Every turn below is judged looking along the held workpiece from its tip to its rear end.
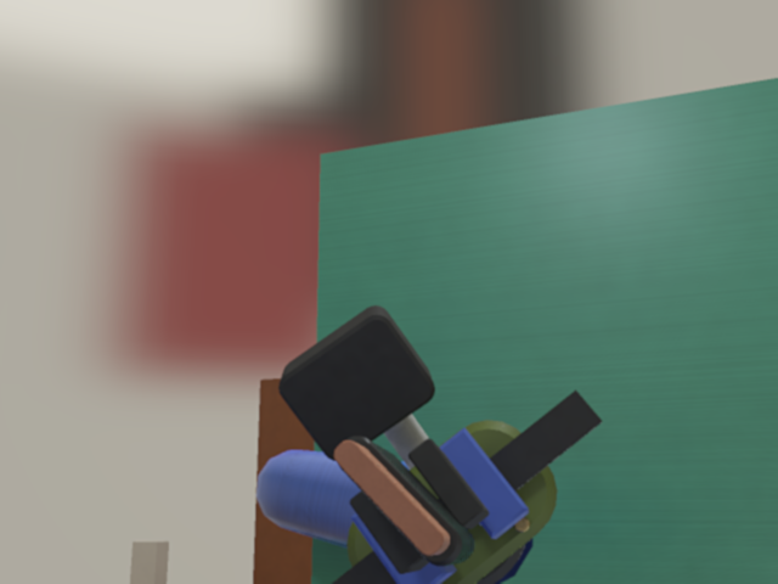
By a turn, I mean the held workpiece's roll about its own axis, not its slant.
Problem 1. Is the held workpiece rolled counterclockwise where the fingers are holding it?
Yes

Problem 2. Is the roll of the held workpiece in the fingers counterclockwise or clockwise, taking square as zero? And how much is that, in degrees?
8° counterclockwise
